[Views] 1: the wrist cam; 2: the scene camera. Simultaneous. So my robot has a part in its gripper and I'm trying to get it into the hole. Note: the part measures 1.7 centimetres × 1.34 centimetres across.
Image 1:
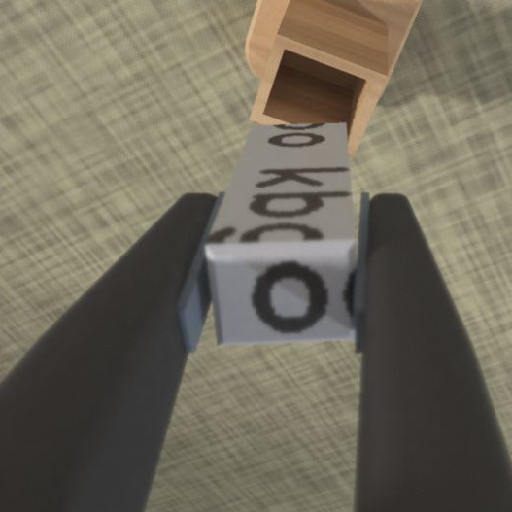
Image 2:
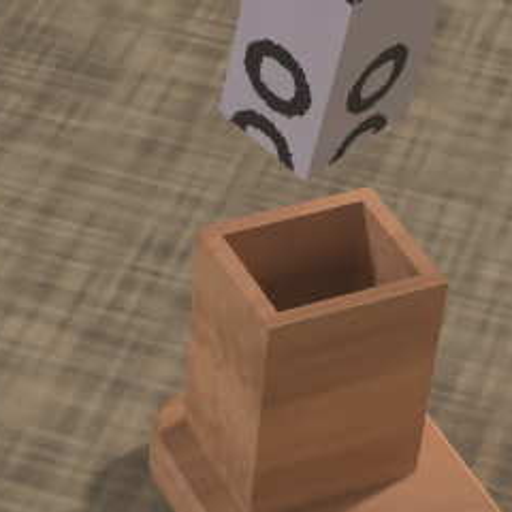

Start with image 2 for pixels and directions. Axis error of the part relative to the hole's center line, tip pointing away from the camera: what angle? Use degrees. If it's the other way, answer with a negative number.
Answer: +10.4

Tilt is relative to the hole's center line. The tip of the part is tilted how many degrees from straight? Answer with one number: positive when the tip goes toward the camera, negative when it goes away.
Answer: -10.4°

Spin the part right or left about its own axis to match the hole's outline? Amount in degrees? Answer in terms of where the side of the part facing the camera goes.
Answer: left, 21.8°

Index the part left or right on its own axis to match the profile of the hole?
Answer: left

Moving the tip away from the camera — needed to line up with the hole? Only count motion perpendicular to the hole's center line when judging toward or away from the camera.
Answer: no

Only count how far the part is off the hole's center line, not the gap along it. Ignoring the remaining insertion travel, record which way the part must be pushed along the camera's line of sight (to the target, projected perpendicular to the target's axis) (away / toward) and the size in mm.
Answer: Toward, 5 mm

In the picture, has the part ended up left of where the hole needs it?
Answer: Yes

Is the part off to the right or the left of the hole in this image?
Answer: The left
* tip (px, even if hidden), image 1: [301, 157]
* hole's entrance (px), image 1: [317, 98]
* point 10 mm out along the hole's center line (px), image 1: [312, 120]
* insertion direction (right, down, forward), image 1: [0.01, -0.57, 0.82]
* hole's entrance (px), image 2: [321, 255]
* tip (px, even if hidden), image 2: [312, 116]
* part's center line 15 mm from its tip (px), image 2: [338, 18]
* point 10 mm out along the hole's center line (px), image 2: [329, 184]
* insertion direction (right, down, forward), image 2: [-0.04, 0.71, 0.71]
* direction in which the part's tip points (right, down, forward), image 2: [-0.13, 0.55, 0.82]
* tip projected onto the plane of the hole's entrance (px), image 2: [300, 228]
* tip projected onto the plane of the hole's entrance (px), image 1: [309, 121]
